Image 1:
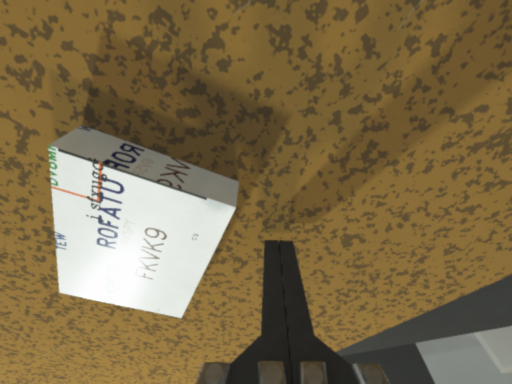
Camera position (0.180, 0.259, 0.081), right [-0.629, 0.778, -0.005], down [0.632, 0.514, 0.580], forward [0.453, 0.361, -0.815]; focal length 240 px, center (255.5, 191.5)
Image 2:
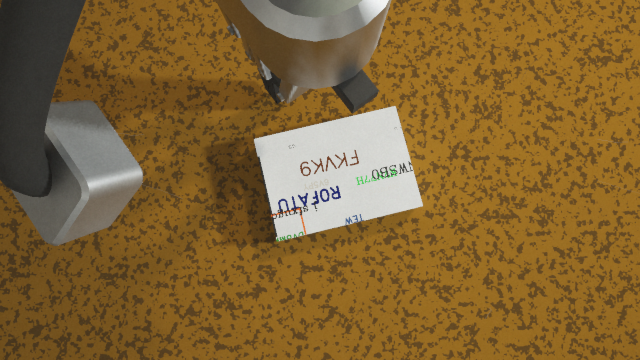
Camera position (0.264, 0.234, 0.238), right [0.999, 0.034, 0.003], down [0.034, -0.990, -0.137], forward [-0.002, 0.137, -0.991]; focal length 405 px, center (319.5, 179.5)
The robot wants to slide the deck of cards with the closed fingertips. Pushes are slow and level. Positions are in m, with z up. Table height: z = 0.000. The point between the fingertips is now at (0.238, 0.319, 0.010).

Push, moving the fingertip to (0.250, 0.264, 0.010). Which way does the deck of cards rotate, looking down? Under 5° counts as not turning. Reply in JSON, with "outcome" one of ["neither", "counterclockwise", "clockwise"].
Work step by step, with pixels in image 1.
The push goes from (277, 251) to (151, 206).
In image 1, it goes mostly left.
The center of mass is at (141, 241).
The push's line passes above the center of mass.
Pushing left, above the center of mass, turns it counterclockwise.
Answer: {"outcome": "counterclockwise"}

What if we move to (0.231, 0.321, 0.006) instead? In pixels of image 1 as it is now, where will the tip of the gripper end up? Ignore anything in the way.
(291, 237)

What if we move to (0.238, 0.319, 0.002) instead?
(276, 237)

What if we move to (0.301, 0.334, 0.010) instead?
(226, 318)

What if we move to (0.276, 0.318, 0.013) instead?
(226, 295)

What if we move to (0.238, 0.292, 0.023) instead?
(225, 248)
